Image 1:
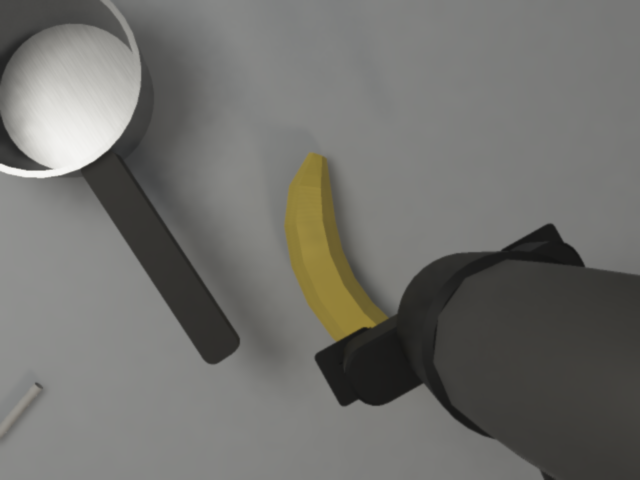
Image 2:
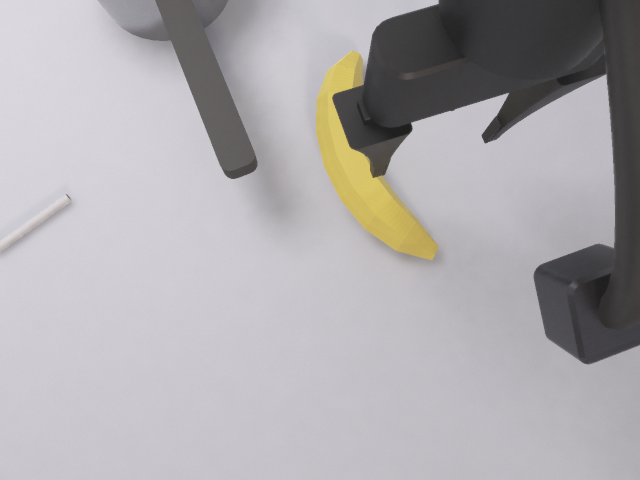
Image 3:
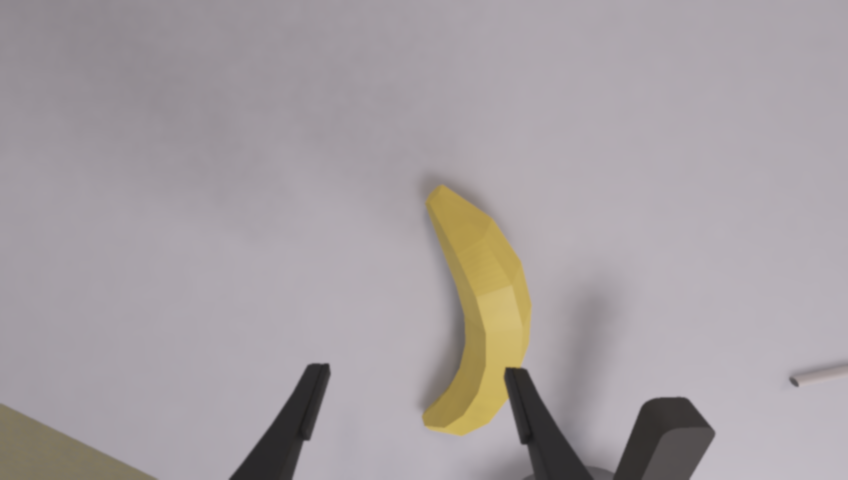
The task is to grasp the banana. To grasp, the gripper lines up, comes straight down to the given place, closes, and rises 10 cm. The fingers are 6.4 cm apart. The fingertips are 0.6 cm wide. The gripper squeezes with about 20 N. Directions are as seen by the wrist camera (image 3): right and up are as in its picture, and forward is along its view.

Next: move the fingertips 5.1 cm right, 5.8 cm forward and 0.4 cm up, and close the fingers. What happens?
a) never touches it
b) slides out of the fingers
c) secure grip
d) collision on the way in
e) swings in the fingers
c

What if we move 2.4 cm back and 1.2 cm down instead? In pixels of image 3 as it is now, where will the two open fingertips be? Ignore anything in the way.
(307, 442) and (523, 446)

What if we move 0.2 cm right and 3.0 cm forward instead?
(353, 342) and (491, 345)
